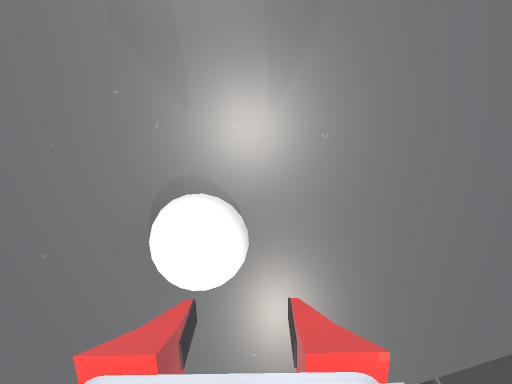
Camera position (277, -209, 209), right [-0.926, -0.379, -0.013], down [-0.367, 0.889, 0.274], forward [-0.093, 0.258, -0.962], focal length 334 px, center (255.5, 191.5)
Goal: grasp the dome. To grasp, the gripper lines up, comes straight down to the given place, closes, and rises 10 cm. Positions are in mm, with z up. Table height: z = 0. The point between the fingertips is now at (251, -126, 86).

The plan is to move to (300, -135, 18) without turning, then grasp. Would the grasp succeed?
No

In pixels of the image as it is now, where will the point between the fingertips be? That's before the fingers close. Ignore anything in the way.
(177, 200)

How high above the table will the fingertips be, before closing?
18 mm

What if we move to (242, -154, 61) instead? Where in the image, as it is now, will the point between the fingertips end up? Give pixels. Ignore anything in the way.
(285, 236)

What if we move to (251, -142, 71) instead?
(257, 260)

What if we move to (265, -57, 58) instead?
(176, 370)

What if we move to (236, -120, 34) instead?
(267, 271)
